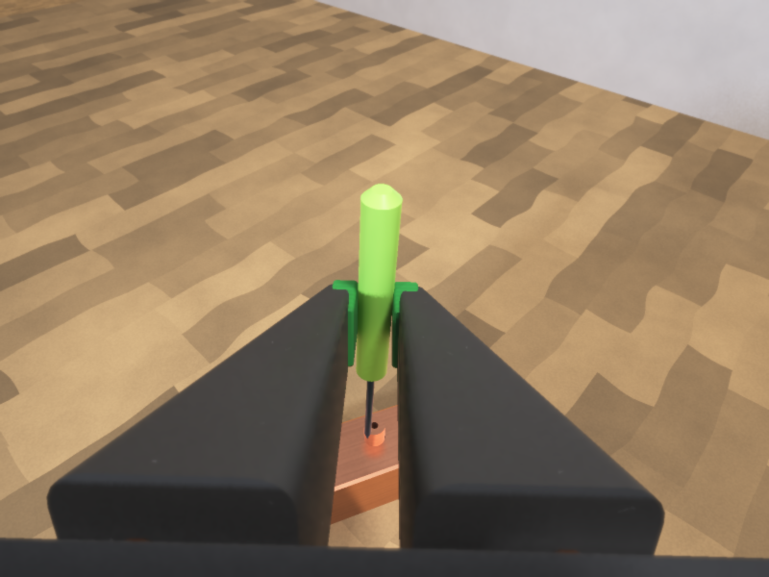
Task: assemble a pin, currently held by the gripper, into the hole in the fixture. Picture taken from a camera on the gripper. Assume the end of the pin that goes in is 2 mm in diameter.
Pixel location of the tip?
(367, 438)
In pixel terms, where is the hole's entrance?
(374, 425)
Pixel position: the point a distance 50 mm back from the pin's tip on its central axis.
(374, 317)
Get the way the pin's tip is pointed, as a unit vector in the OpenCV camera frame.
[-0.05, 0.75, 0.65]
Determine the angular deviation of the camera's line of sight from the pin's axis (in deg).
33°
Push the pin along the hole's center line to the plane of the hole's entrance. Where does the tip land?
(367, 446)
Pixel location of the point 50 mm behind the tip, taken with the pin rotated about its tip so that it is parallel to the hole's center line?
(366, 325)
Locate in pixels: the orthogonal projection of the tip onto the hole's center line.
(374, 417)
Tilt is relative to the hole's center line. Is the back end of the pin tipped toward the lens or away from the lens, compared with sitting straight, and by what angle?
Away from the lens, 3°
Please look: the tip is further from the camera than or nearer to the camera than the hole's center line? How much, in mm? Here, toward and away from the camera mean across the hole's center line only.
nearer, 7.0 mm
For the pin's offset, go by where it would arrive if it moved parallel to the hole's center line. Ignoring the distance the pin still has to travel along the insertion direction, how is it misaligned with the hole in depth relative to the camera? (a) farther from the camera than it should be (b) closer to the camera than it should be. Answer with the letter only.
b
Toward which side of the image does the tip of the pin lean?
Left
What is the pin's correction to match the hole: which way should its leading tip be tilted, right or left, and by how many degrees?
Right, 2 degrees
